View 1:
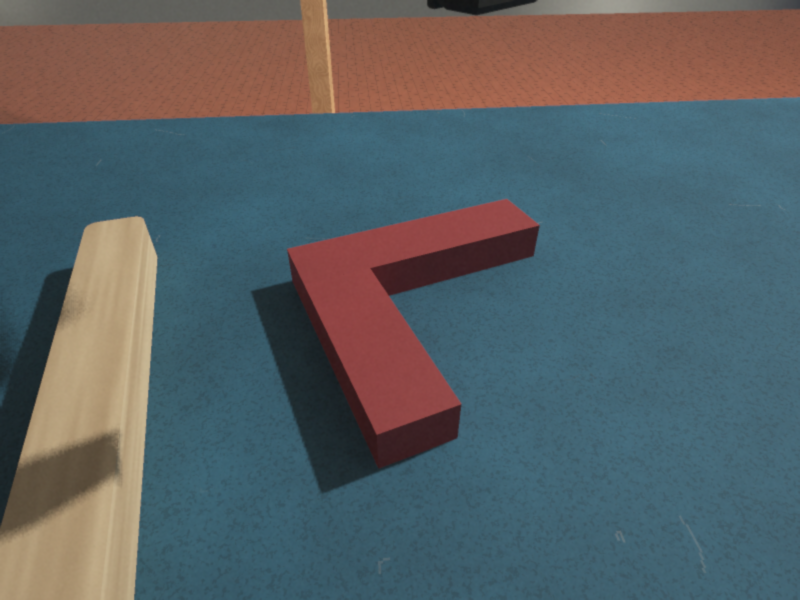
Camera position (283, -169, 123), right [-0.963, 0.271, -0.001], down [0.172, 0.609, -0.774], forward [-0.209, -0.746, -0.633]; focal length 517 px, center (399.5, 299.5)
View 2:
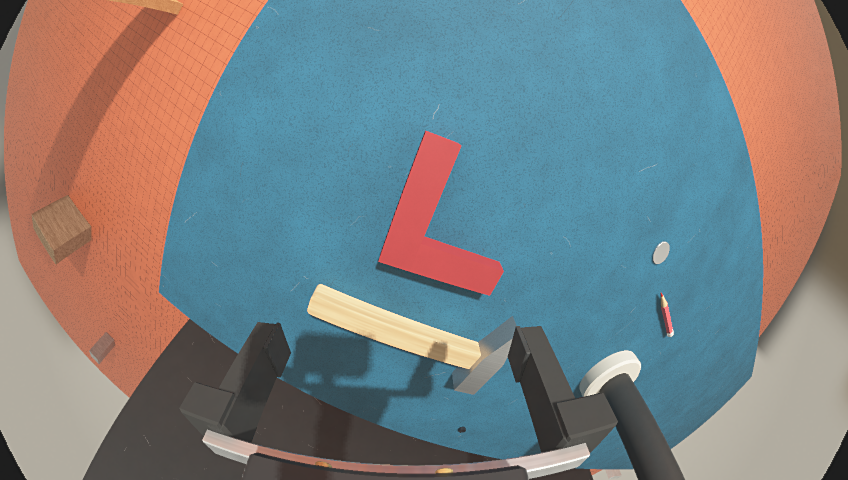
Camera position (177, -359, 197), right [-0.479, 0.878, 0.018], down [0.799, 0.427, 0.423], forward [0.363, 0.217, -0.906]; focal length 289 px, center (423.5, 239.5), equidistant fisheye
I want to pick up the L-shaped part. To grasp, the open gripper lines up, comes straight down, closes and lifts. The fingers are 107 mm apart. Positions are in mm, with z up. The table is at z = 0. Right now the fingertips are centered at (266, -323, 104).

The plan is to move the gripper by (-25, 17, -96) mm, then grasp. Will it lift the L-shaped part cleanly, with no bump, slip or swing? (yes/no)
yes

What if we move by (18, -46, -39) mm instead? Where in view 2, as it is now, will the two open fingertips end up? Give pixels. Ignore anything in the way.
(239, 280) and (408, 286)

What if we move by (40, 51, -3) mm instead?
(356, 406) and (529, 400)

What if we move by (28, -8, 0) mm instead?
(265, 362) and (464, 372)

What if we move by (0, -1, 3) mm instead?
(281, 341) and (511, 345)

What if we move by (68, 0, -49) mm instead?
(291, 347) and (434, 354)

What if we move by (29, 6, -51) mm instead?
(311, 315) and (471, 318)

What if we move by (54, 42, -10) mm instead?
(338, 401) and (503, 400)

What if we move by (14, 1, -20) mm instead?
(294, 329) and (487, 333)
